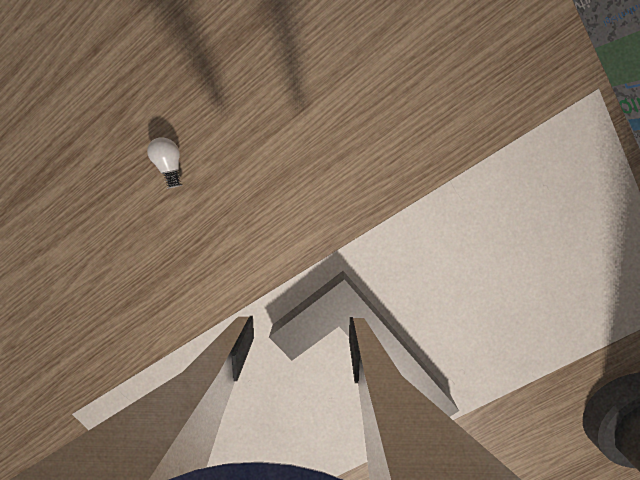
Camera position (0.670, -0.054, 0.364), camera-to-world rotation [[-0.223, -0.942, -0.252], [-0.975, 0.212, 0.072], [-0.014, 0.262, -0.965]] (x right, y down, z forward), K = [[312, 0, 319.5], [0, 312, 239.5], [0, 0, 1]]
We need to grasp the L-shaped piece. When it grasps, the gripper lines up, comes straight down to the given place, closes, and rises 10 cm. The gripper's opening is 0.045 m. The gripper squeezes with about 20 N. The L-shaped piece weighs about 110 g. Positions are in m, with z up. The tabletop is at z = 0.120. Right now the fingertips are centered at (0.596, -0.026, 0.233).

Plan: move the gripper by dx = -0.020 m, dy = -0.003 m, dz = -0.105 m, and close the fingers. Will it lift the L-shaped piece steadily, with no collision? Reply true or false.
false

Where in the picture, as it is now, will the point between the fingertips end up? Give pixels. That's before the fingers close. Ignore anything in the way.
(320, 279)

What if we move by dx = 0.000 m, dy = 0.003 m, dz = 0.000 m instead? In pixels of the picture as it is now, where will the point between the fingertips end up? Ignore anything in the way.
(295, 328)

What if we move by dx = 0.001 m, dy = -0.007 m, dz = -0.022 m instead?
(316, 301)
